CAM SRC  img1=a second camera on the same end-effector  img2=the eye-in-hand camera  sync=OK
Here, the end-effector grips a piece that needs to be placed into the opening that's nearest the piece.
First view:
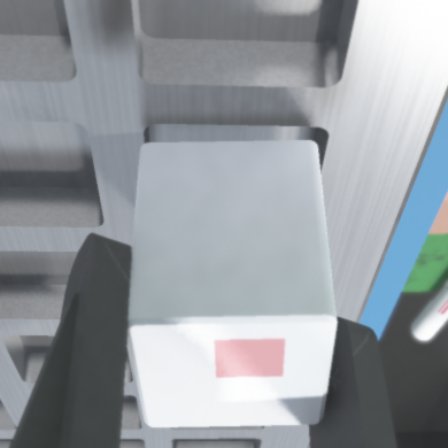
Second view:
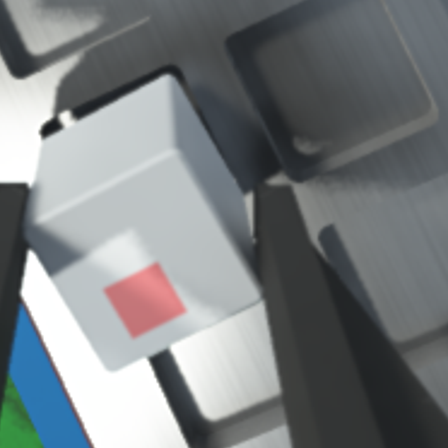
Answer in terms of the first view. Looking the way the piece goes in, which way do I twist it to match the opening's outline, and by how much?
Clockwise, 3°

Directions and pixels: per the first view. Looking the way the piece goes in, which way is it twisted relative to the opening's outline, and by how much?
Counterclockwise, 3°

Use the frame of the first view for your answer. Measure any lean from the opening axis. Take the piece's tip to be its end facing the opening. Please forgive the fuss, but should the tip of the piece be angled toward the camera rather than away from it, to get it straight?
Yes

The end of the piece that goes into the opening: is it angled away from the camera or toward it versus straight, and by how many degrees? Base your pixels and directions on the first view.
Away from the camera, 11°

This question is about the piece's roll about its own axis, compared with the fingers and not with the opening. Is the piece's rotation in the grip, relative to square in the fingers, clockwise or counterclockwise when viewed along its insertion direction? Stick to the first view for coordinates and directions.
Counterclockwise

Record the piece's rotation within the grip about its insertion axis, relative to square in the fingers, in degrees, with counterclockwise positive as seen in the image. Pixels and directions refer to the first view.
+29°
